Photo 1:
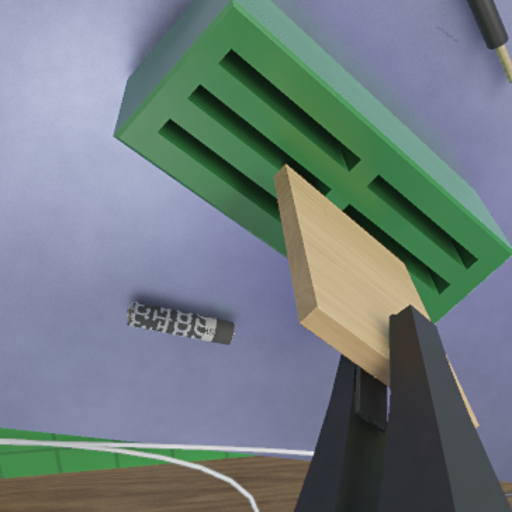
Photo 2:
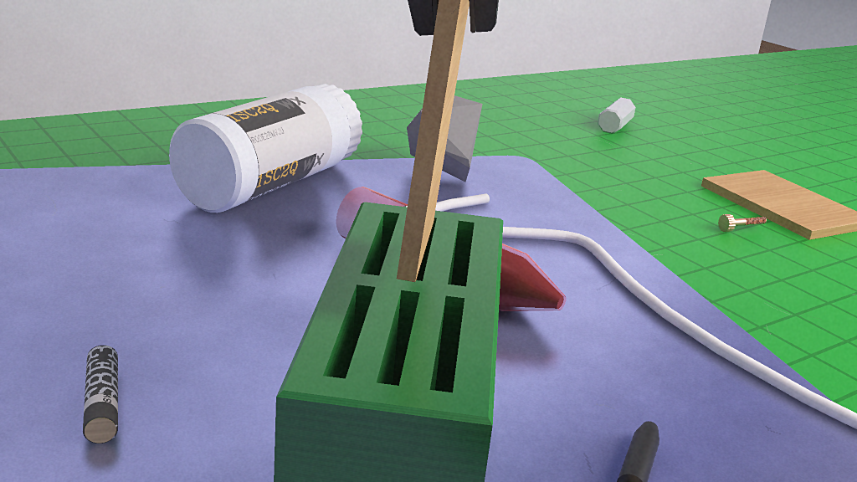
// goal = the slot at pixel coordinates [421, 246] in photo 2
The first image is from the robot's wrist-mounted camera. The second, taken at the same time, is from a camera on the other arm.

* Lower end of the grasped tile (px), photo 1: [341, 222]
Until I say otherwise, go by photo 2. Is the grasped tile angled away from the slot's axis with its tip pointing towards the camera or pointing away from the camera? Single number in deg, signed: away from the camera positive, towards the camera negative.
-3.4
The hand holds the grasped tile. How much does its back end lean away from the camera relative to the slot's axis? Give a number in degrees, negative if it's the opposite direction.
3.4
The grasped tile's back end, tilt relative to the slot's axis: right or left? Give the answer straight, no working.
Right
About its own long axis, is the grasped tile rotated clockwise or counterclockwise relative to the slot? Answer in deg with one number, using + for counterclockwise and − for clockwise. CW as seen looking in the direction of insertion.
-0.9
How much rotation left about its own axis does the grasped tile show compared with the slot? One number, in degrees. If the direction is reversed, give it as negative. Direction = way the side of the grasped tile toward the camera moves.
0.9
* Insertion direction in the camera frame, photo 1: [-0.21, -0.54, 0.82]
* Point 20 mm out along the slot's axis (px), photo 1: [268, 174]
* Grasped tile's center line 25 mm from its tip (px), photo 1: [354, 257]
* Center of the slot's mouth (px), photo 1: [263, 146]
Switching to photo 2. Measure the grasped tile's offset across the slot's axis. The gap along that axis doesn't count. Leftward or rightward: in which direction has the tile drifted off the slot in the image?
Leftward
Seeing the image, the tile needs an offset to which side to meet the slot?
The right
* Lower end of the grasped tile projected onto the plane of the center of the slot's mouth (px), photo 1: [335, 202]
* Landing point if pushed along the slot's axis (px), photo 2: [412, 286]
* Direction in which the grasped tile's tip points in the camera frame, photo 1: [-0.21, -0.47, 0.86]
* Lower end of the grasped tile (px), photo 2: [416, 248]
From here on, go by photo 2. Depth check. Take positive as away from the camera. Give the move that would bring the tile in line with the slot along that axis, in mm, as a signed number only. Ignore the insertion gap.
+32
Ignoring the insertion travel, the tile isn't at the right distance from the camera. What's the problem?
It's too close to the camera.
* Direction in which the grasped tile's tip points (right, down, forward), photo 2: [-0.15, 0.92, 0.35]
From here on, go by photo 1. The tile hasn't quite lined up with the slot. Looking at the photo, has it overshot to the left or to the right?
It has overshot to the right.
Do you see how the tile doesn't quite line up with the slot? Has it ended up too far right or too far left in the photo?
It's ended up too far right.
